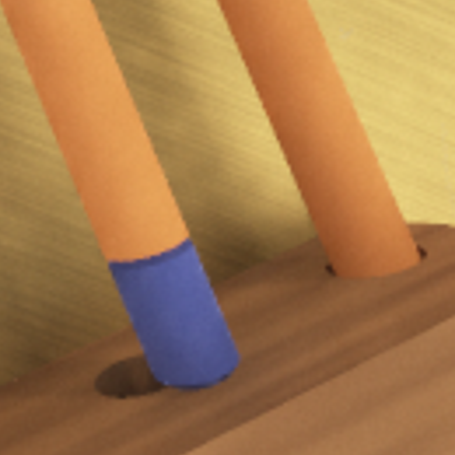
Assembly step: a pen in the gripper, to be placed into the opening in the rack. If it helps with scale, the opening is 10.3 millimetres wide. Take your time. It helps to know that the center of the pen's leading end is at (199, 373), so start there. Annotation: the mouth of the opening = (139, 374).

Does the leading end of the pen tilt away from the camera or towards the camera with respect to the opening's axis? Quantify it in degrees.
0 degrees

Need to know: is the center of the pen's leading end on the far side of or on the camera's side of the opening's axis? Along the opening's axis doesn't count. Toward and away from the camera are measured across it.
camera's side

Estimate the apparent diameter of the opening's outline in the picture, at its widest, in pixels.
94

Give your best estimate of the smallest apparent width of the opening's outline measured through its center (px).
40

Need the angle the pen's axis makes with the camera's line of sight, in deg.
66

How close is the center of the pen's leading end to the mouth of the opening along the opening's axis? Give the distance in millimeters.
0 mm

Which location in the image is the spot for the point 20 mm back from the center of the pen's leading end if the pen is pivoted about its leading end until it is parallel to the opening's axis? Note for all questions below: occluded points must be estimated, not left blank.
(125, 196)

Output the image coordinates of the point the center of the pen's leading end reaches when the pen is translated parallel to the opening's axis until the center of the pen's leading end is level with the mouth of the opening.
(199, 375)

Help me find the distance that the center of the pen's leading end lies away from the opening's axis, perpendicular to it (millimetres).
7
